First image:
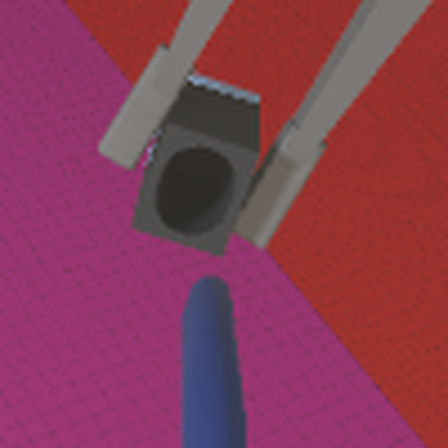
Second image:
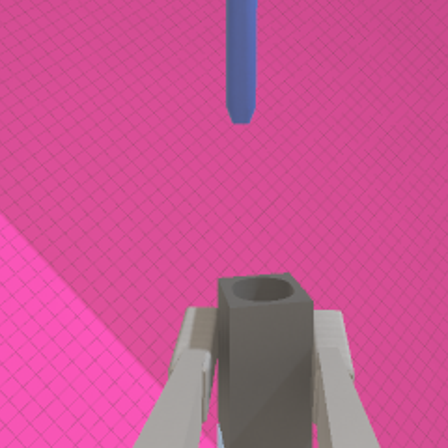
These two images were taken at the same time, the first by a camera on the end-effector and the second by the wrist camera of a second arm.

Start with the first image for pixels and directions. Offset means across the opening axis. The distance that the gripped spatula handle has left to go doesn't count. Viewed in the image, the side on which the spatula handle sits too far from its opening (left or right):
Right

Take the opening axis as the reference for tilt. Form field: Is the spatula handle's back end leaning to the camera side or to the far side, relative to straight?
The back end leans 7° to the camera side.

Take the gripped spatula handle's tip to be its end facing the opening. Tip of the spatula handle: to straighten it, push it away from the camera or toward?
Toward

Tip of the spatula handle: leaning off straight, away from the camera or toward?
Away

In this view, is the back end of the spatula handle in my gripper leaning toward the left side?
No

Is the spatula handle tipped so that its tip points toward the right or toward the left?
Its tip points toward the left.

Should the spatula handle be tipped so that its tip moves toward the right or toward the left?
Its tip should move toward the right.

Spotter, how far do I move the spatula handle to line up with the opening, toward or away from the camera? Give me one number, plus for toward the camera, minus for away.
+4.6 mm

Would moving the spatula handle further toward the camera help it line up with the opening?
Yes

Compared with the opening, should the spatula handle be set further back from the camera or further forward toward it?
Further forward
